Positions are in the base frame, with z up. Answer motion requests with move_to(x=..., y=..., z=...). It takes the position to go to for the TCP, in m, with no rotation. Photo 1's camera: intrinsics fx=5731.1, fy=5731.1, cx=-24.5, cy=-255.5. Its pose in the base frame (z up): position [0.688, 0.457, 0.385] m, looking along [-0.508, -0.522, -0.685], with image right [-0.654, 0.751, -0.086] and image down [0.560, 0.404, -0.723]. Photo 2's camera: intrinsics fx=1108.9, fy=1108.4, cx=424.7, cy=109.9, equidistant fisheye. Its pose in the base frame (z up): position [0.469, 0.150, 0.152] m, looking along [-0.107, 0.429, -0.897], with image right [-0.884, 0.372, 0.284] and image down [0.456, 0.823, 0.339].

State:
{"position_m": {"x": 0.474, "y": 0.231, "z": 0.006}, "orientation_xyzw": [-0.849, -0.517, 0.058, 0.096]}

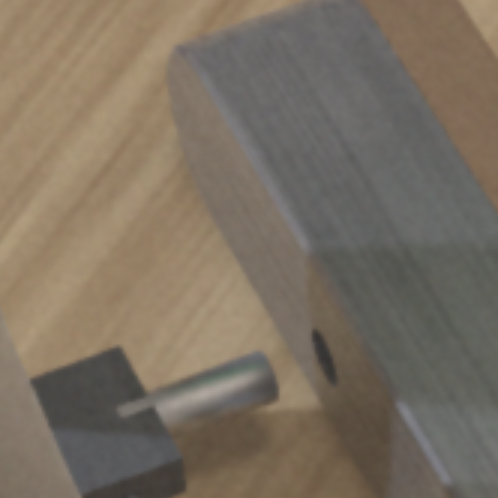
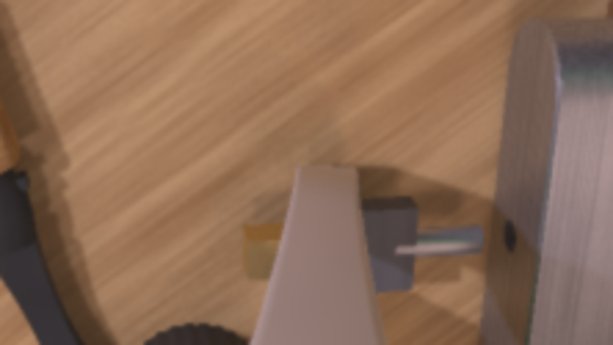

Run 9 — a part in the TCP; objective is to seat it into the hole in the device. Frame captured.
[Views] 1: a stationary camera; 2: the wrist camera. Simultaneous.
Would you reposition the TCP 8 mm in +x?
move_to(x=0.482, y=0.231, z=0.006)
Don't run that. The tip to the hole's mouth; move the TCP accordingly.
move_to(x=0.469, y=0.233, z=0.006)
